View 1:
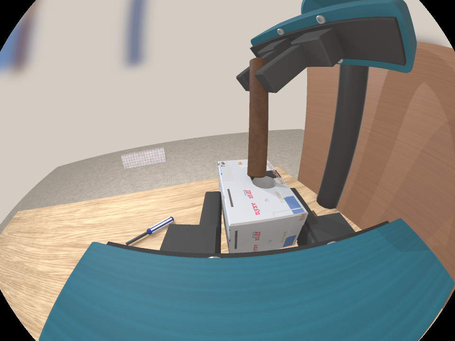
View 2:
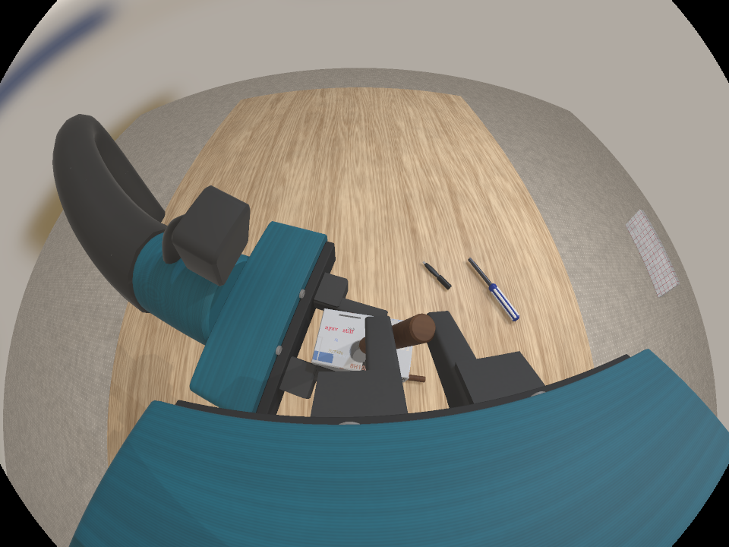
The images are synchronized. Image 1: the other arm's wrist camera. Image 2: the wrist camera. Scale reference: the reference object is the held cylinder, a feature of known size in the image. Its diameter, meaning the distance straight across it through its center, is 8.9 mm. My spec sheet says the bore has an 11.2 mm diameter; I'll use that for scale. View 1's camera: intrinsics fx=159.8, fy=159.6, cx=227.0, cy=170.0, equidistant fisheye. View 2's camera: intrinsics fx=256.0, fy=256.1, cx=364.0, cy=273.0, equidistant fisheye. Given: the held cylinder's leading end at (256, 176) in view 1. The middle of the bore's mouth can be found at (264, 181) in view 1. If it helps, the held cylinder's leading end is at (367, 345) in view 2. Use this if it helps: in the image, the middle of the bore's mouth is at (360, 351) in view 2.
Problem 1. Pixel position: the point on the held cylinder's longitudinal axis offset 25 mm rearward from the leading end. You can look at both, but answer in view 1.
(258, 122)
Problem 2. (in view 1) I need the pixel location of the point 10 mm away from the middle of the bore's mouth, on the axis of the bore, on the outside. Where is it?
(266, 161)
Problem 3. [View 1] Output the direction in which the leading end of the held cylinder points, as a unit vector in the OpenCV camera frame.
[-0.03, 0.99, 0.16]
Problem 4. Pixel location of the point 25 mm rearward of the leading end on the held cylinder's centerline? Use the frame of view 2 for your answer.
(385, 340)
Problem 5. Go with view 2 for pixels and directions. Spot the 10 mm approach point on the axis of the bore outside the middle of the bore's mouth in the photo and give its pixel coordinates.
(359, 346)
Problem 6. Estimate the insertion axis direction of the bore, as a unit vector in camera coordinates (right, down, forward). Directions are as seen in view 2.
[0.04, 0.49, 0.87]
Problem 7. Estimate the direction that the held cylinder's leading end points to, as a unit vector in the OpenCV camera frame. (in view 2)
[-0.28, 0.35, 0.90]
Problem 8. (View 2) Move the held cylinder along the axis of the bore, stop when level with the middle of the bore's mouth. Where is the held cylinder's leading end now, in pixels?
(367, 346)
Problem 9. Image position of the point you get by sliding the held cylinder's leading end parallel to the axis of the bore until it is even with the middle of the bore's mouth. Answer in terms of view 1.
(256, 178)
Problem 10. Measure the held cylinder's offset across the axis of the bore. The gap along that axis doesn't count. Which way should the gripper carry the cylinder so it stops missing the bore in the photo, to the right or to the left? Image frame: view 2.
It should carry it to the left.
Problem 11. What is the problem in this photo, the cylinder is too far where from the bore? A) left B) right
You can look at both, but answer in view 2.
B
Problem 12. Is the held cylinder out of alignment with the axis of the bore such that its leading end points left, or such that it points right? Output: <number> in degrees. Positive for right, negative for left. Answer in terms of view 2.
-18
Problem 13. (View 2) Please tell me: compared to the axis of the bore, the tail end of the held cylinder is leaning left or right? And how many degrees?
18 degrees right
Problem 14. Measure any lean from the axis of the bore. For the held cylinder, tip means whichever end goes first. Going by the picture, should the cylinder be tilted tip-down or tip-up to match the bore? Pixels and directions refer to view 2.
tip-down
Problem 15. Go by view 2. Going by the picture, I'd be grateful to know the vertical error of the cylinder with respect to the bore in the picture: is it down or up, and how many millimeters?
Up, 2.7 mm
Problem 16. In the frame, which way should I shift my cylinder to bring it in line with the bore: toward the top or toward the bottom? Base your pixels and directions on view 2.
bottom
